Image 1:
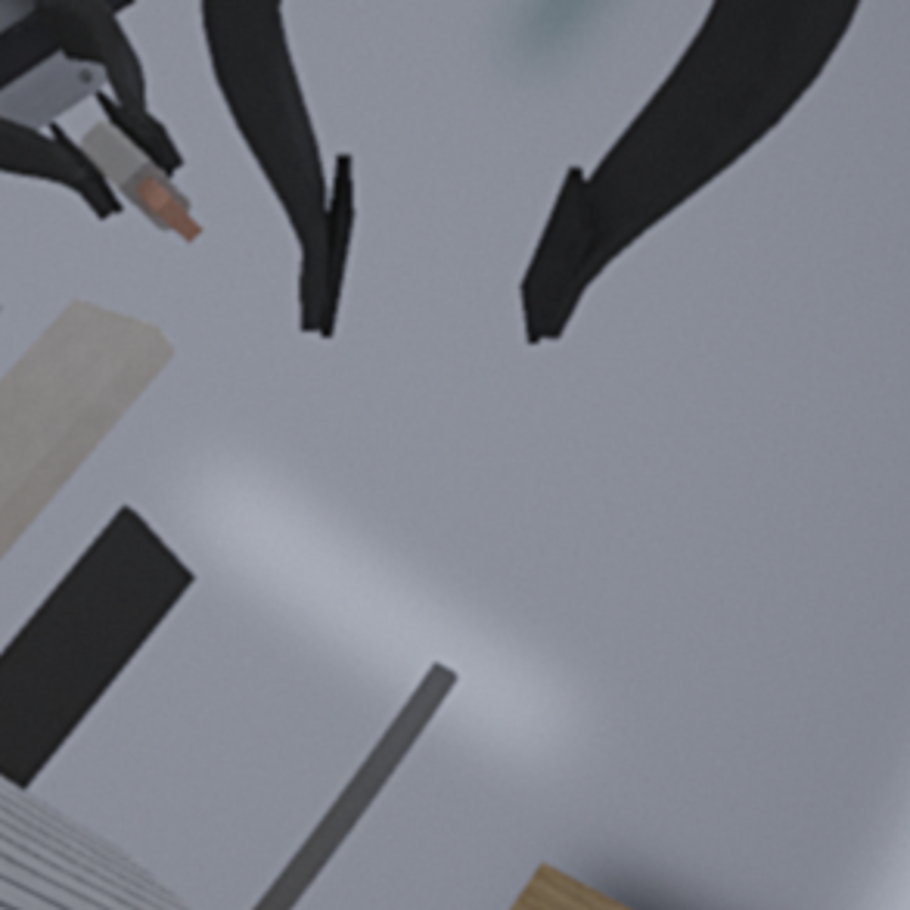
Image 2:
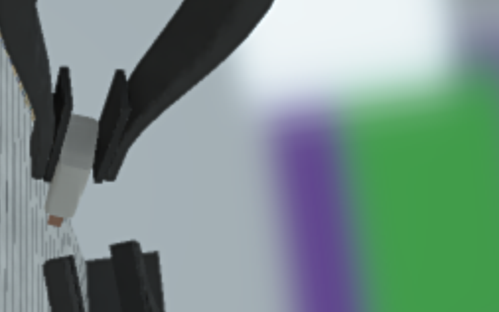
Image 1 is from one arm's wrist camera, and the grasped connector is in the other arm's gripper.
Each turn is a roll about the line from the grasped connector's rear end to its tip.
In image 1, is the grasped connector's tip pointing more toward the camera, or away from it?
Toward
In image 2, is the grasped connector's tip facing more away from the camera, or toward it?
Away
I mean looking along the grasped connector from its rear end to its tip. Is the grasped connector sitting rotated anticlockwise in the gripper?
No
